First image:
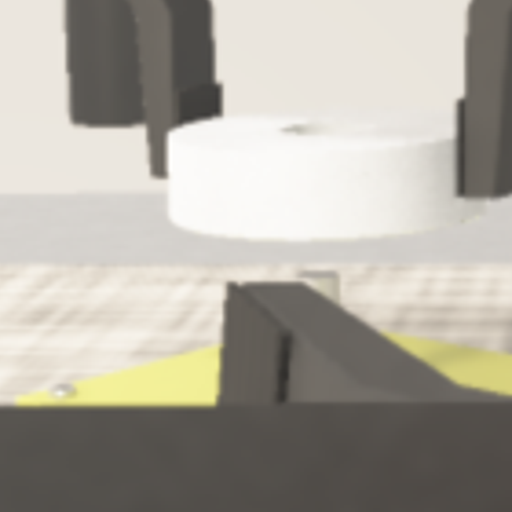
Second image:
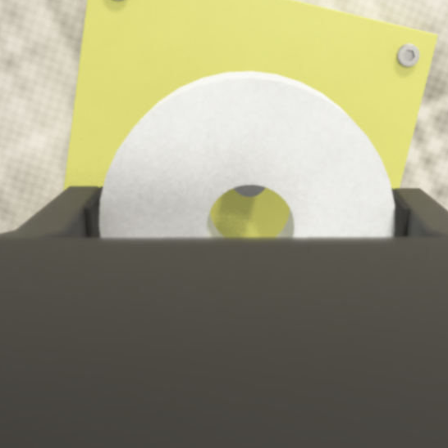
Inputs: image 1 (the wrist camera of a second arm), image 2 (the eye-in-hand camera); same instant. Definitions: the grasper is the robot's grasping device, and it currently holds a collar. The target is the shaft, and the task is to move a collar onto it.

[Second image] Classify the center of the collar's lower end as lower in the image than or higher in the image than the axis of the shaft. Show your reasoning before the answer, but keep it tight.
Leading end at [249, 207], shaft at [249, 179]
Gap along the axis ≈ 9.6 mm
Pushed straight on, it lands at [249, 195]
Its miss has a component of 16.3 px down in the image
Scale that way ≈ 4.99 px/mm
Offset = 16.3 / 4.99 = 3.3 mm
Answer: Lower
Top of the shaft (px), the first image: [317, 274]
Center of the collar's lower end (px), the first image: [327, 210]
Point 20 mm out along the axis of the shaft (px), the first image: [316, 147]
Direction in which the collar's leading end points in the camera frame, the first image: [0.06, 0.96, 0.28]
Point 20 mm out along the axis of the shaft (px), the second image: [250, 204]
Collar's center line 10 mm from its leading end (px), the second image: [250, 222]
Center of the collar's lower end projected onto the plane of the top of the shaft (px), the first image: [328, 270]
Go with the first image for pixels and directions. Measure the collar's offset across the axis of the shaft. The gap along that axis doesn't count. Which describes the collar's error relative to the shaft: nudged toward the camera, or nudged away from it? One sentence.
It's nudged away from the camera.
